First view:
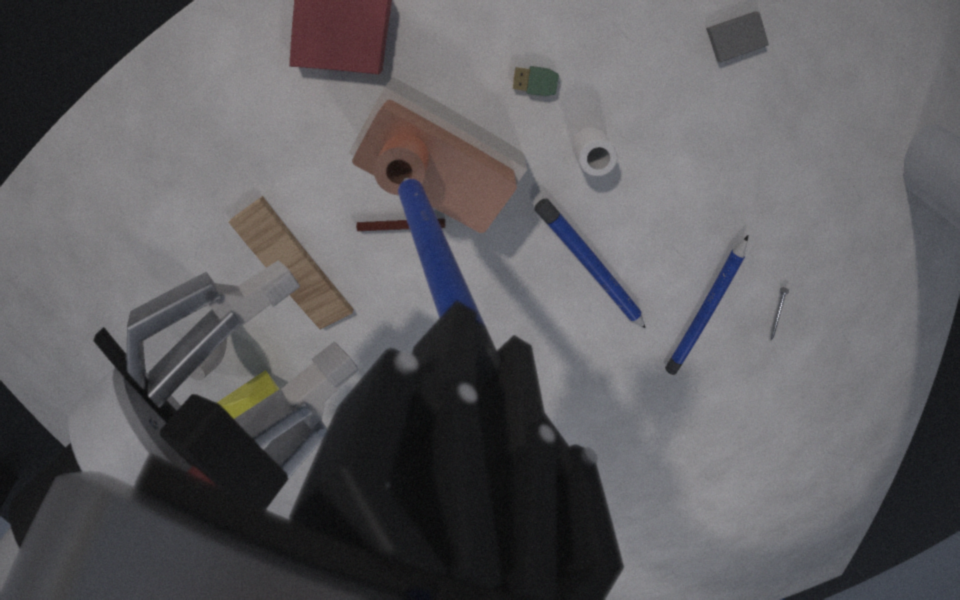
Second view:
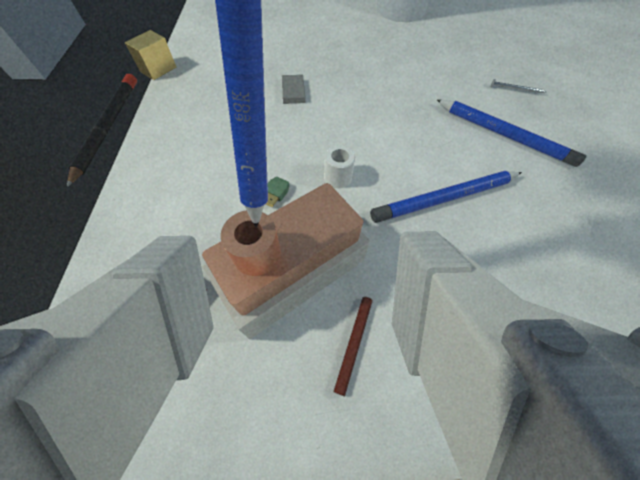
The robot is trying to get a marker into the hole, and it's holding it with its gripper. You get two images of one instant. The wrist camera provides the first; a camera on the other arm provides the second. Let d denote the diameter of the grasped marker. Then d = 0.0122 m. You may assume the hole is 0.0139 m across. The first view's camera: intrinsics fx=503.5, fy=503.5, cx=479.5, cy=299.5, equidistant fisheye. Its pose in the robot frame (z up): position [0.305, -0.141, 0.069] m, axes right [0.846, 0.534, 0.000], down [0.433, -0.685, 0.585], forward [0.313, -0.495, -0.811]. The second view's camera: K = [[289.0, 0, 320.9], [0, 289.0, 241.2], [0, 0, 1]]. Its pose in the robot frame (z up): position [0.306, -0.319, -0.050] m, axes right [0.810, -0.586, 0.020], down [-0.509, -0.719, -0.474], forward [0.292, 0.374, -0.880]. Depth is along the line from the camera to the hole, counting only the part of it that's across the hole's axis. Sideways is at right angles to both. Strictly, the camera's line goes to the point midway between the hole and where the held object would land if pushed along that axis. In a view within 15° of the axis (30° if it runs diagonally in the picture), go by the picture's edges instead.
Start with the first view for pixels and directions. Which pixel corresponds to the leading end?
(405, 178)
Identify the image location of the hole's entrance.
(399, 171)
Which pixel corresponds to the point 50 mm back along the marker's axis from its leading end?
(421, 219)
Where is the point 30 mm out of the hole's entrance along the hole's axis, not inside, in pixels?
(389, 195)
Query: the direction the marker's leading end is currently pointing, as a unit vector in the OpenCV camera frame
[-0.26, -0.56, 0.79]
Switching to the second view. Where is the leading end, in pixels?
(256, 226)
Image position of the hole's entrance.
(248, 232)
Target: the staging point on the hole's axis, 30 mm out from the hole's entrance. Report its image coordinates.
(233, 194)
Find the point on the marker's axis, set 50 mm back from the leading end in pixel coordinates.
(248, 127)
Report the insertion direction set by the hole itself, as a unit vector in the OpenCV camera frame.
[-0.02, 0.47, 0.88]
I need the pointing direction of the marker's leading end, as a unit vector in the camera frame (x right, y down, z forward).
[-0.11, 0.67, 0.73]
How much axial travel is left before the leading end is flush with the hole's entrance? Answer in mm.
1.8 mm
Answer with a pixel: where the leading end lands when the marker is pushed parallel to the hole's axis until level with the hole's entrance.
(256, 228)
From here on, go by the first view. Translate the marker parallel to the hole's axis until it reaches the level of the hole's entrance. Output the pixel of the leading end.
(406, 176)
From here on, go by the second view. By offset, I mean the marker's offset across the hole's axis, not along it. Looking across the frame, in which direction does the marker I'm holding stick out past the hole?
To the right.
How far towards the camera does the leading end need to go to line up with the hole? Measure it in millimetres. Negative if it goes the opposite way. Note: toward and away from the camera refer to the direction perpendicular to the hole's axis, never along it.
+0.5
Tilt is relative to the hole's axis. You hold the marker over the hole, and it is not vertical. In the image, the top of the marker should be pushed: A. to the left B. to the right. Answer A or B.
A
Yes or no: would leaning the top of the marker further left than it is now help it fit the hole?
yes
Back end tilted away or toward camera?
away
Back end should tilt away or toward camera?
toward
